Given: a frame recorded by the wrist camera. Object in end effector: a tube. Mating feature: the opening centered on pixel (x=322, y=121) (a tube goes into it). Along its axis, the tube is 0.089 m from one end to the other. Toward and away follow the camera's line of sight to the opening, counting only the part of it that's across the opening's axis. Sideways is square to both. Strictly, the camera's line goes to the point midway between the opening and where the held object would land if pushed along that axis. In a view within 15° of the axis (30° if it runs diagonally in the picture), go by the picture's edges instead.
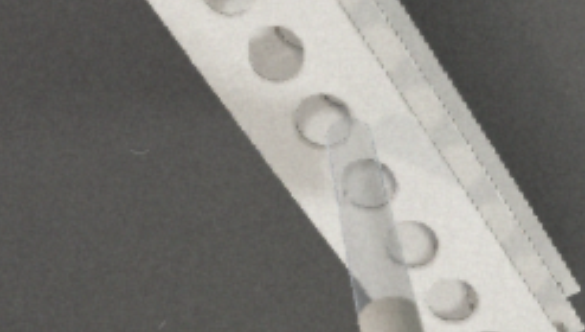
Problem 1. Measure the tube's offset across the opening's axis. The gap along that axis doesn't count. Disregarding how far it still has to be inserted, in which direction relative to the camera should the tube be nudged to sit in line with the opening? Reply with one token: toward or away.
away
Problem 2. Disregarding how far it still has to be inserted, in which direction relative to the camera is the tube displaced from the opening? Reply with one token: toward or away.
toward
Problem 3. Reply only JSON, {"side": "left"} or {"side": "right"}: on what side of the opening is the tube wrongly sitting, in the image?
{"side": "right"}
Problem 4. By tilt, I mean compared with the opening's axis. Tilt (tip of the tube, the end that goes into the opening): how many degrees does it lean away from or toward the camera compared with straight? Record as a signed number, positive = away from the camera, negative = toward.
-4°
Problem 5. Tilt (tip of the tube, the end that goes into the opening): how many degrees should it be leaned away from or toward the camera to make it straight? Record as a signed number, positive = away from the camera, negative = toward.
4°
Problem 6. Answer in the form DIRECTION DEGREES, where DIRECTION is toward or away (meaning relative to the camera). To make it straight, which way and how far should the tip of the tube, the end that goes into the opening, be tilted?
away 4
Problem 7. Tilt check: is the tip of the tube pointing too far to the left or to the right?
left
